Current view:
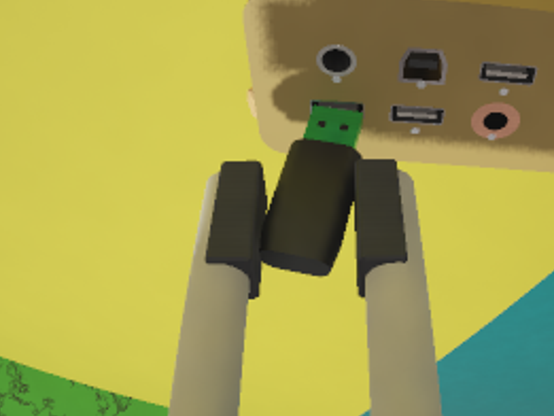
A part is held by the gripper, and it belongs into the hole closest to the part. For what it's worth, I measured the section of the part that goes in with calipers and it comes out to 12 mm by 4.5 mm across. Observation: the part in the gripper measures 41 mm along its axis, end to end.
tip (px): x=338, y=114
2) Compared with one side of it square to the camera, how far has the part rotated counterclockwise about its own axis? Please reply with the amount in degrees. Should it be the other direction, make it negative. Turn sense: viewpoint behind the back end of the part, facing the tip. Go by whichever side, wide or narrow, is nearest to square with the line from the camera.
12.2
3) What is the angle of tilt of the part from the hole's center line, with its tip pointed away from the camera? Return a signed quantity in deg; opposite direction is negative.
-4.9
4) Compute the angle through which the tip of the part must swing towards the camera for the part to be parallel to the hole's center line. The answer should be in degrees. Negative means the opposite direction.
-4.9
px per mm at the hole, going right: 4.2
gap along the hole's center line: 0.0010 m
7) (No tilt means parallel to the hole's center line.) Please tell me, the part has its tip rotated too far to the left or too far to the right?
Too far to the right.
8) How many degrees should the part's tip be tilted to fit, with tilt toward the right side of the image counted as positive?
-6.8°
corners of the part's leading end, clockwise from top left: x=313, y=104, x=363, y=111, x=362, y=124, x=314, y=117
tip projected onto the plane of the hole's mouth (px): x=338, y=111
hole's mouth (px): x=336, y=109
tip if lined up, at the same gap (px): x=336, y=112
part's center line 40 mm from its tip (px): x=294, y=260
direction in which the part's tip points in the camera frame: [0.22, -0.80, 0.56]
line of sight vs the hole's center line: 43.3°
